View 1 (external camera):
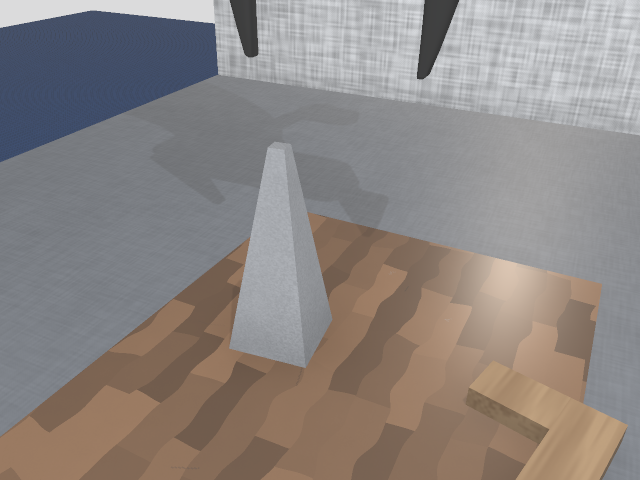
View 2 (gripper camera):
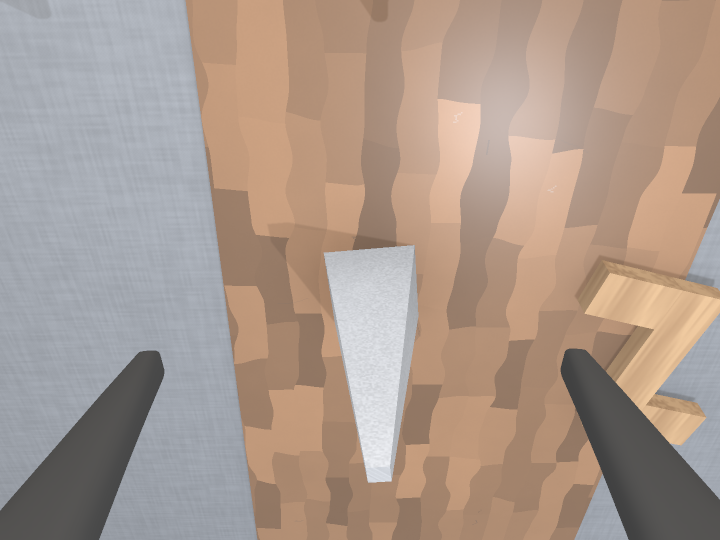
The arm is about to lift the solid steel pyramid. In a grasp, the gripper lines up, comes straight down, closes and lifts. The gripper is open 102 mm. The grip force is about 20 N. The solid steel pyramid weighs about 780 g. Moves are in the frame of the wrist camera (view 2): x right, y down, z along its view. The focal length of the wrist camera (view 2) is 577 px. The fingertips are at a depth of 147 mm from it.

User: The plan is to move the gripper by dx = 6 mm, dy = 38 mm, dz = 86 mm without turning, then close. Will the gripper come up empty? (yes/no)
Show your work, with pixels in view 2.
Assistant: Open fingertips: (251, 421) and (503, 420)
Their height above the table: 88 mm
Way in: clear.
The fingers overlap it by 28 mm from their tips.
Width at the pads: 17 mm
Once gripped, the pads press on it about 10° from head-on.
Weight: about 780 g
Center of mass: (374, 329), 4 mm horizontally from the middle of where it's gripped
The pads can hold that.
Answer: no

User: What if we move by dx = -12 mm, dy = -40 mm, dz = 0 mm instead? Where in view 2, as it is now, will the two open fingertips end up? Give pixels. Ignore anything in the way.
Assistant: (115, 206) and (515, 204)

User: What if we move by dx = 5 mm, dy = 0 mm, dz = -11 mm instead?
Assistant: (169, 369) and (601, 367)

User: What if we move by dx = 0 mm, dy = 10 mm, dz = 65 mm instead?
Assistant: (222, 361) and (500, 359)

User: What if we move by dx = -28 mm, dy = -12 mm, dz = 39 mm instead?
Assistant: (118, 306) and (434, 304)

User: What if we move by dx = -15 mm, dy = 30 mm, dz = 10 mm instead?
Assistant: (118, 465) and (493, 464)
